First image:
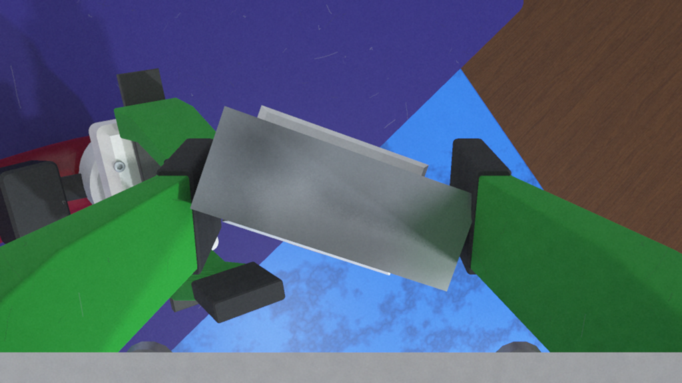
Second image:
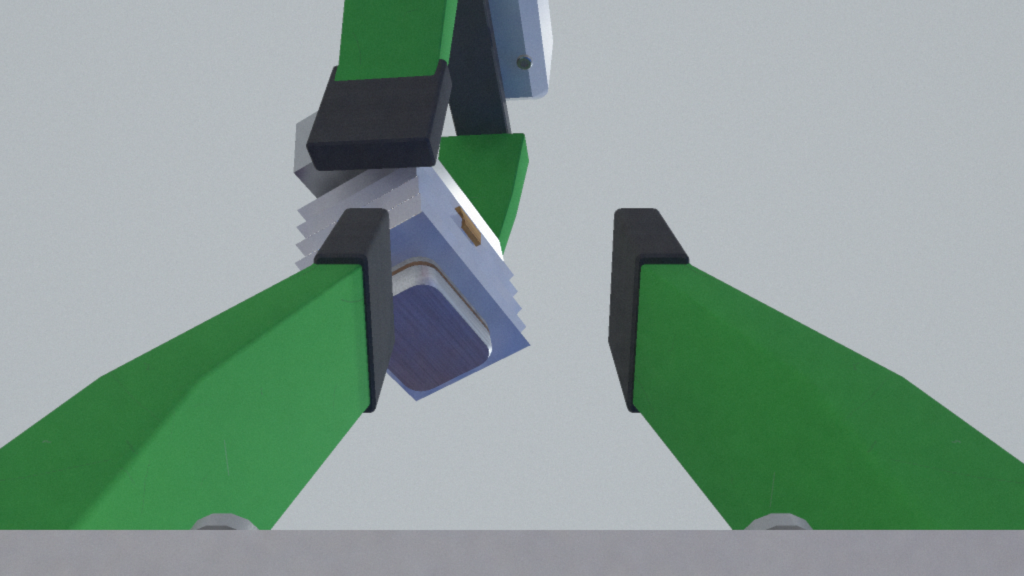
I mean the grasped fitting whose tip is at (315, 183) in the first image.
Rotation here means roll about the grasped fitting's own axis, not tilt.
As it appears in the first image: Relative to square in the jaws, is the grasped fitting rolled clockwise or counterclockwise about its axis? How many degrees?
19° clockwise

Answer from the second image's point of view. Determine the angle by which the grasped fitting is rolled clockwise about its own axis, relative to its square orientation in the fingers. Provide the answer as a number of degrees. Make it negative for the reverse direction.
-19
